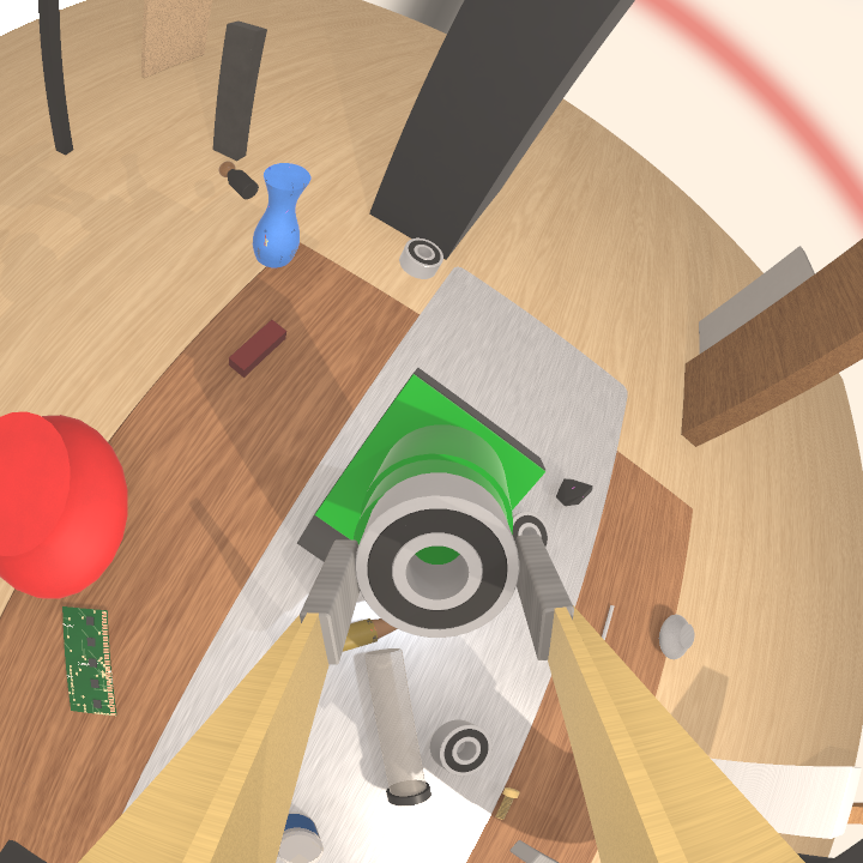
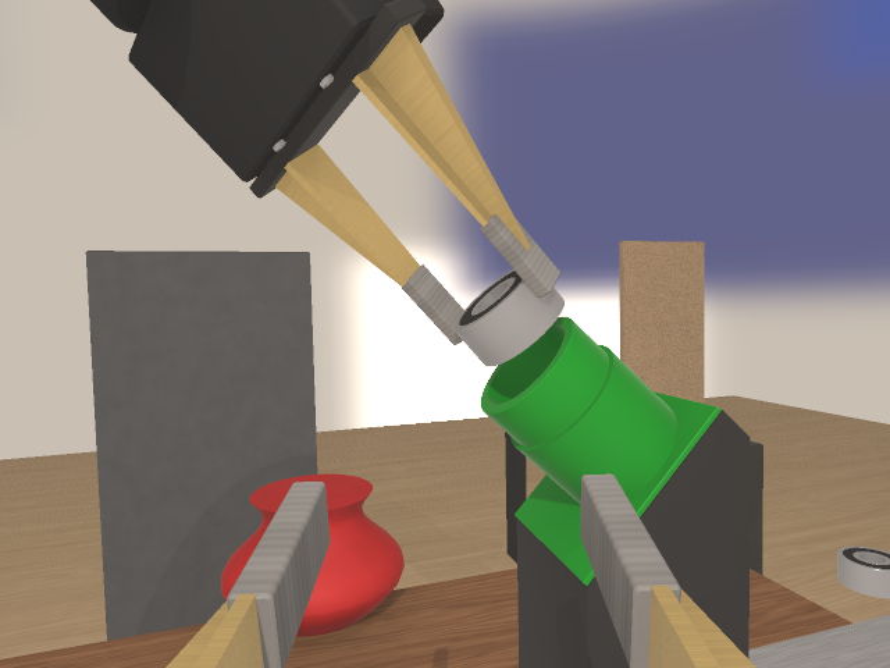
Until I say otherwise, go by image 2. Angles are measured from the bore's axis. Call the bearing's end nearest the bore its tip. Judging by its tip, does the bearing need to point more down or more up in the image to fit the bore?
up
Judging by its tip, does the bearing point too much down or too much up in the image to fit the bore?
down
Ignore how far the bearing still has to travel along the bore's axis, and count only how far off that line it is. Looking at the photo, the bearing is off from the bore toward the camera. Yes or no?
No
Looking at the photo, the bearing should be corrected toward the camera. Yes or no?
Yes
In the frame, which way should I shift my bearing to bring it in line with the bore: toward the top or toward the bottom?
bottom
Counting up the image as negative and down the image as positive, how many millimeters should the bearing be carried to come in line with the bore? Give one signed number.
+8.6 mm
